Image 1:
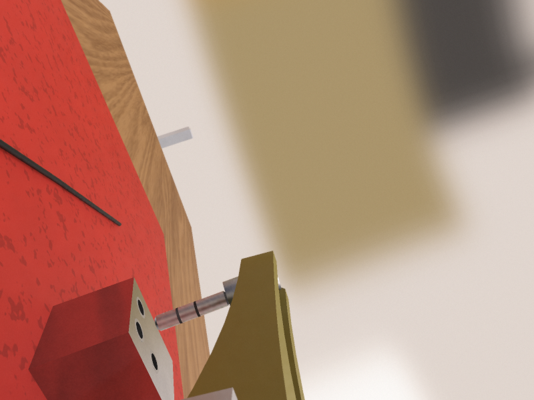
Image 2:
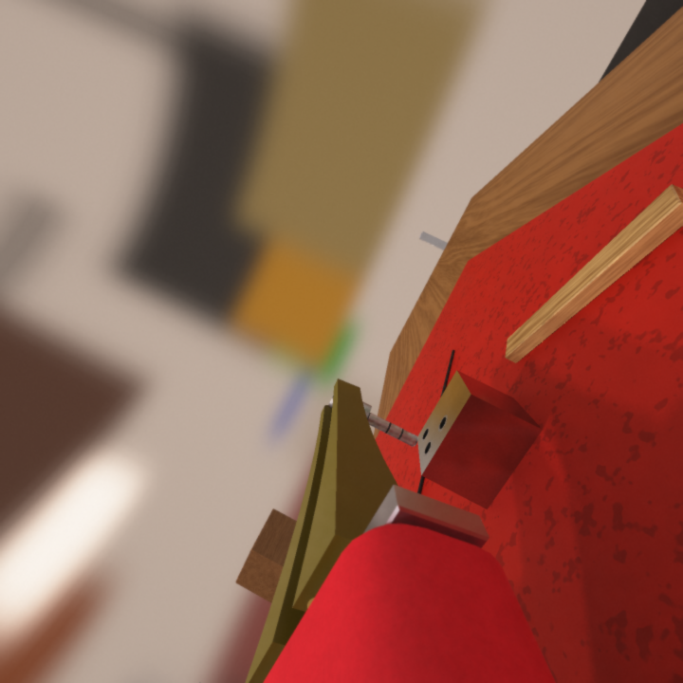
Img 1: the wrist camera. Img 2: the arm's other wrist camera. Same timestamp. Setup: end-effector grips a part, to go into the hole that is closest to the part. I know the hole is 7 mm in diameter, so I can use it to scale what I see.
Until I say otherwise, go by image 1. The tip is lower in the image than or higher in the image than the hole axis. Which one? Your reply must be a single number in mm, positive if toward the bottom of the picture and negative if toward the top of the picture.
0

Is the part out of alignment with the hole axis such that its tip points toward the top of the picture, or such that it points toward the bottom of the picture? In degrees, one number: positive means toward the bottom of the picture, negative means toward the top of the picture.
0
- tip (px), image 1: [156, 324]
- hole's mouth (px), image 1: [139, 330]
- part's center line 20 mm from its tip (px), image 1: [204, 306]
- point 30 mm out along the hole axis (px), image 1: [211, 303]
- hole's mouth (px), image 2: [427, 448]
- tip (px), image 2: [416, 442]
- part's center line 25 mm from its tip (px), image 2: [374, 421]
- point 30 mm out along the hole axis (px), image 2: [378, 422]
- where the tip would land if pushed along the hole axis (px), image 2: [427, 448]
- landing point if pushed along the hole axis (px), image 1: [139, 330]
